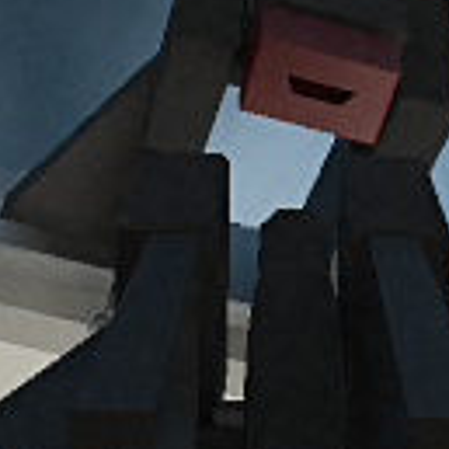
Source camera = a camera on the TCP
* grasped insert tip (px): x=293, y=211
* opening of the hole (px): x=319, y=91
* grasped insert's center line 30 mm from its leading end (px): x=294, y=417
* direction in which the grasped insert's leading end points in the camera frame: [0.02, -0.41, 0.91]
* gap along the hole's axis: 11.6 mm
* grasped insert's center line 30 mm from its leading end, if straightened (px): x=297, y=401
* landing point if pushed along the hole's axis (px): x=292, y=158

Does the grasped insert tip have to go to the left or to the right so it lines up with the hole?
right

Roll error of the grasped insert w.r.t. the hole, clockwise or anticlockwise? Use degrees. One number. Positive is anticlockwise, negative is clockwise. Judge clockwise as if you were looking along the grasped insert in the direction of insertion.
15.8

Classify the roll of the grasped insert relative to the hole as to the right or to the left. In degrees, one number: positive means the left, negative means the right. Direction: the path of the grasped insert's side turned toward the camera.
15.8

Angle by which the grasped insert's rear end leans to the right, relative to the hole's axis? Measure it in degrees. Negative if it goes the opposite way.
-0.7

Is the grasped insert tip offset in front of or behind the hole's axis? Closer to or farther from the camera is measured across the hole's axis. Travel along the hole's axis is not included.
behind

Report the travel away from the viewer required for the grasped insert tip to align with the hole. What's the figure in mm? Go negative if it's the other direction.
-9.3

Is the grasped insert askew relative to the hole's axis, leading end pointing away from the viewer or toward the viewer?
toward

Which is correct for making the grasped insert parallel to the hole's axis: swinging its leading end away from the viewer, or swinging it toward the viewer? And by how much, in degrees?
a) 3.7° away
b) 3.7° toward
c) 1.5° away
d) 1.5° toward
a
